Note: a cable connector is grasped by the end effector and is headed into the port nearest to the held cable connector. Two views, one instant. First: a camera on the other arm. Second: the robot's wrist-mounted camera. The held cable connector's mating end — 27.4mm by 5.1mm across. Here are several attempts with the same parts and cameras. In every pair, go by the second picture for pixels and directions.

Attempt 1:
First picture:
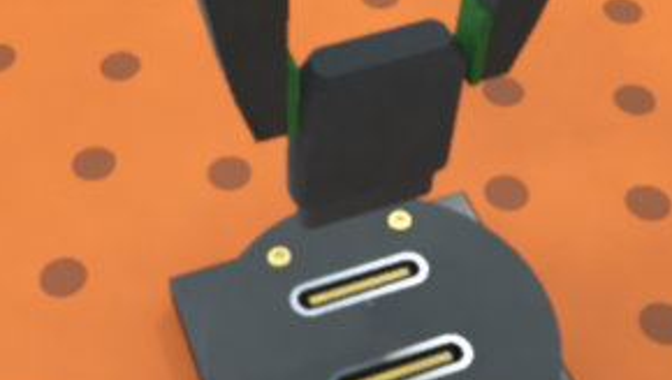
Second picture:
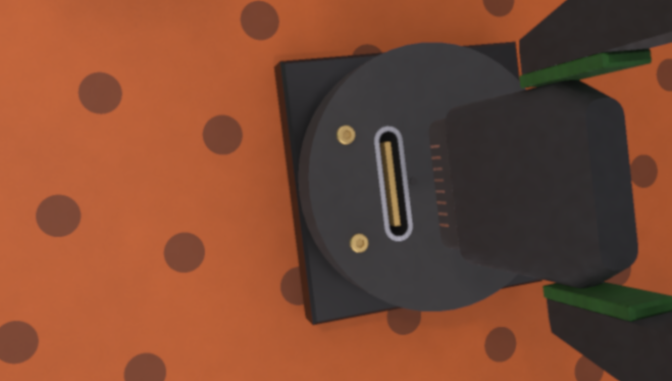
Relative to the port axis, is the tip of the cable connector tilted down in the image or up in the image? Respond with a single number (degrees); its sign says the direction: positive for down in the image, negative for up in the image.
0
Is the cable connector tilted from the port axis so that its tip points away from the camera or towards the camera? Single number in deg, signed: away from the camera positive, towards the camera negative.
-3
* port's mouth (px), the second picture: [393, 183]
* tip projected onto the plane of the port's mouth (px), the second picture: [393, 183]

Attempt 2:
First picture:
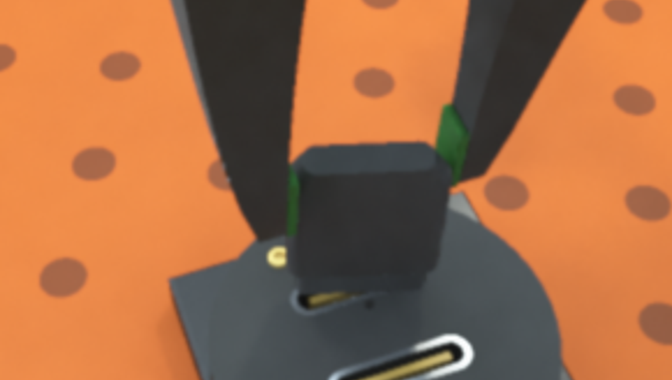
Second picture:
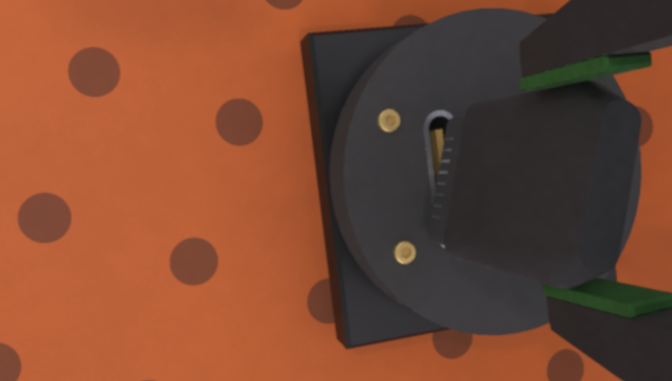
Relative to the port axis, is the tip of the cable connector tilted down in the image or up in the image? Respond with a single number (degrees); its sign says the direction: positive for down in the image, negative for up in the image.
-1
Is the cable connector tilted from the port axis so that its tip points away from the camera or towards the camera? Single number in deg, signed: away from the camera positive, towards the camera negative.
-3
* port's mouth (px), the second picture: [446, 180]
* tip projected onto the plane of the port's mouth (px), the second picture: [446, 179]

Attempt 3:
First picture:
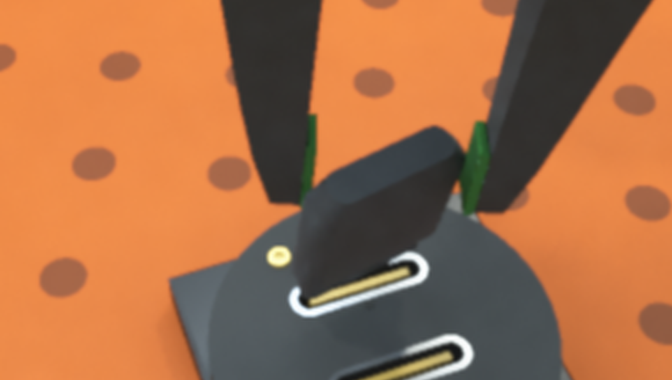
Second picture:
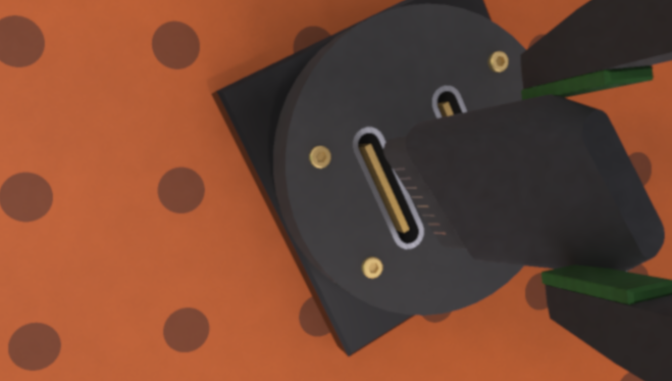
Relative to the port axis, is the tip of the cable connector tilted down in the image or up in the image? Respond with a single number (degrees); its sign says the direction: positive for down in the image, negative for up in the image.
+8
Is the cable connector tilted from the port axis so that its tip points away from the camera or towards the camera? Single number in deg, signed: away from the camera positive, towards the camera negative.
-10
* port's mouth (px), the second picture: [389, 189]
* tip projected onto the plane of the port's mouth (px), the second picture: [397, 190]

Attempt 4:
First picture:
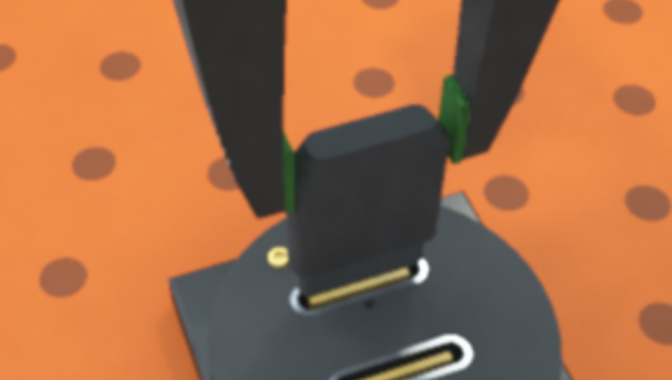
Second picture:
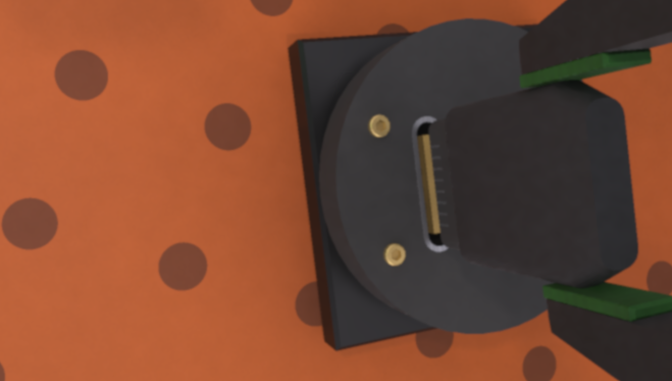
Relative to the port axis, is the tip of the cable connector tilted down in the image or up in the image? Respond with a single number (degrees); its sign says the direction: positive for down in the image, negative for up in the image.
0
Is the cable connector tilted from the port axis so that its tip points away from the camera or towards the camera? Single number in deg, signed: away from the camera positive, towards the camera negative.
0
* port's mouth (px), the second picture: [433, 184]
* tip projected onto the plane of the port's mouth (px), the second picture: [433, 184]
